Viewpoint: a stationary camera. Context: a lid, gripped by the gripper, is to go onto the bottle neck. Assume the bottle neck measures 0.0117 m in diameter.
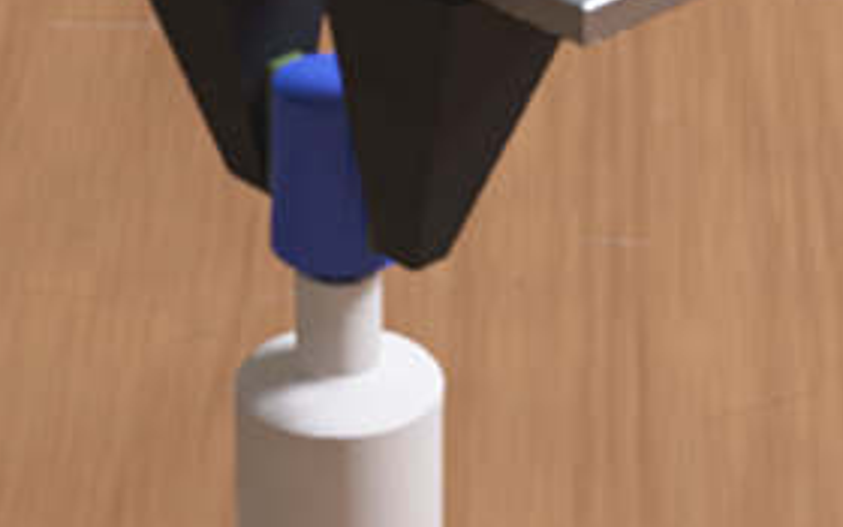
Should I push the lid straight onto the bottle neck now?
Yes. It's lined up and straight, so slide it straight on.
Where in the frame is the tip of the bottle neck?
(337, 264)
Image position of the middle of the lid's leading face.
(337, 244)
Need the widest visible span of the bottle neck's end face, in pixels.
86 px
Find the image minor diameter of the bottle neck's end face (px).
43 px
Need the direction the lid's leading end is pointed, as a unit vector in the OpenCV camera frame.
[-0.03, 0.91, 0.42]
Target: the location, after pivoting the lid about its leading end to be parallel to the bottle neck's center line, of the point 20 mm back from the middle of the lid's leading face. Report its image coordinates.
(336, 113)
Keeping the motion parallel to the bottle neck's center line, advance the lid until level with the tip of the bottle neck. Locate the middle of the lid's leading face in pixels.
(337, 264)
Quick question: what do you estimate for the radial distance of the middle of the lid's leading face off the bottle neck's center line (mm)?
0.1 mm
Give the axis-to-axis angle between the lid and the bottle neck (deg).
1.7°
